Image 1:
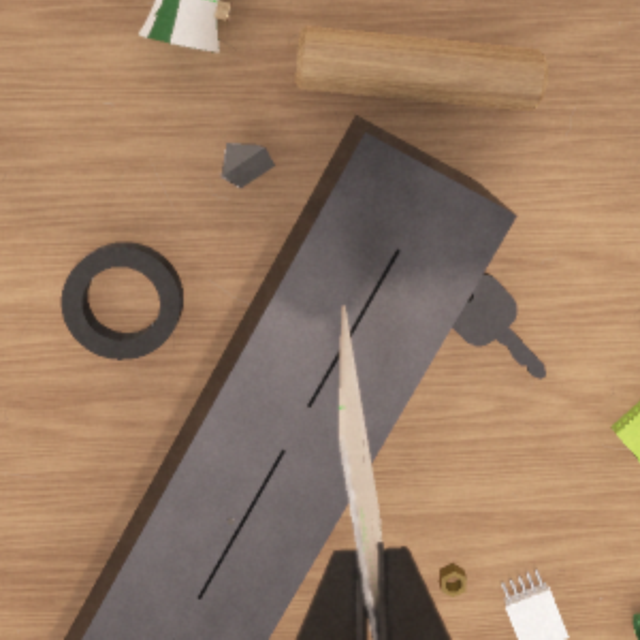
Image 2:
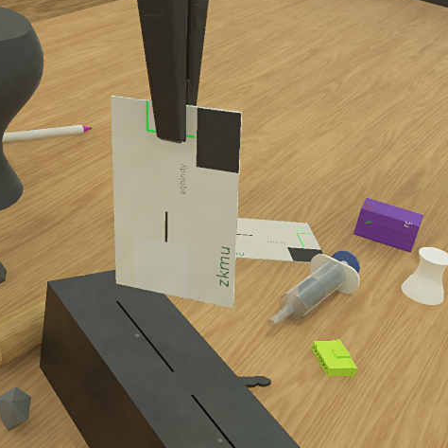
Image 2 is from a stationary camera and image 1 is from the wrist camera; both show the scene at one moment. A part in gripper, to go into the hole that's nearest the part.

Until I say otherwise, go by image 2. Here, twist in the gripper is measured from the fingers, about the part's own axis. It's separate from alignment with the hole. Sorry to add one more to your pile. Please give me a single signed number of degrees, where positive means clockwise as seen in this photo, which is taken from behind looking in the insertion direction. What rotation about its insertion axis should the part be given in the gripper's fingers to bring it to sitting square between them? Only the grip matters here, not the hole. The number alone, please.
6
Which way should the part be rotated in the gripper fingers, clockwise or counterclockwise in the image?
Clockwise
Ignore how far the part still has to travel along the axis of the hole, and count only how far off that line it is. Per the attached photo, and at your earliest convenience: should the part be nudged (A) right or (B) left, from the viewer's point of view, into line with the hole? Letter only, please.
B
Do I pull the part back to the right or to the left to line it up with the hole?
left
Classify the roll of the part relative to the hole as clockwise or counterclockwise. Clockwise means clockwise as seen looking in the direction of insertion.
counterclockwise
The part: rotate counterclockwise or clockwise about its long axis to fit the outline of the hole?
clockwise
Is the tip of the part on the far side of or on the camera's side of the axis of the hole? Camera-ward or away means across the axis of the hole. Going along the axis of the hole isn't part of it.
camera's side
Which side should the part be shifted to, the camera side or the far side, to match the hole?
The far side, 4.2 mm.
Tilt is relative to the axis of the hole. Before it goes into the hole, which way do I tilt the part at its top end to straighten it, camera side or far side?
Camera side
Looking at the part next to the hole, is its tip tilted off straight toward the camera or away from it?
Its tip is tilted off toward the camera.
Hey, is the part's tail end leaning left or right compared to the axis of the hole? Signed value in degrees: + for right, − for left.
-9
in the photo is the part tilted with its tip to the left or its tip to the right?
right
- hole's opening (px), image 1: (353, 329)
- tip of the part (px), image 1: (360, 409)
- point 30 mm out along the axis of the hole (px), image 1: (359, 376)
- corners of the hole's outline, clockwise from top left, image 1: (395, 251), (398, 253), (312, 404), (308, 403)
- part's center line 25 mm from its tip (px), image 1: (363, 449)
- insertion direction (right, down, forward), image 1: [-0.05, -0.13, 0.99]
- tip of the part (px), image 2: (173, 295)
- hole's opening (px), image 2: (143, 334)
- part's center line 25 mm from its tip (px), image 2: (173, 243)
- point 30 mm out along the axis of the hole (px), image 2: (153, 279)
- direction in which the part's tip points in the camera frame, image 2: [0.00, 0.89, 0.45]
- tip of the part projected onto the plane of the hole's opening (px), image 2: (164, 344)
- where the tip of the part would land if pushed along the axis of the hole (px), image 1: (355, 363)
